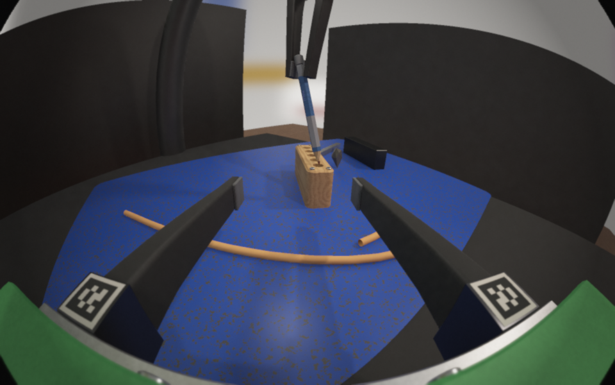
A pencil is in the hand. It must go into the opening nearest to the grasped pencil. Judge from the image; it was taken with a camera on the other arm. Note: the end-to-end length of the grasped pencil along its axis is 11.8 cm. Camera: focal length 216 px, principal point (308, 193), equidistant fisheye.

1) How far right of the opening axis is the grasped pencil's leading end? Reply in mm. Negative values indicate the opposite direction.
0.9
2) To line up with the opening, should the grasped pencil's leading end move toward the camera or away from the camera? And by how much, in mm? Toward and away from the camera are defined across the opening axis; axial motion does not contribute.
Unclear from this view: probably between 4.0 mm toward and 10.0 mm away. A closer look or another angle would help.
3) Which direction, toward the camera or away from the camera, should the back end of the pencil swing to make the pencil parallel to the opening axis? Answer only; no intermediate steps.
toward
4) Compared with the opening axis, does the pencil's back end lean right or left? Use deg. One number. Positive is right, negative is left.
-14
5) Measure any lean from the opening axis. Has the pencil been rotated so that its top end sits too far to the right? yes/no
no
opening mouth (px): (318, 165)
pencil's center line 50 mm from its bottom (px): (310, 116)
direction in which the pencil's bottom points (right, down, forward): [0.18, 0.95, 0.24]
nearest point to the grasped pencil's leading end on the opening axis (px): (318, 165)
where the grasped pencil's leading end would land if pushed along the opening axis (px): (319, 164)
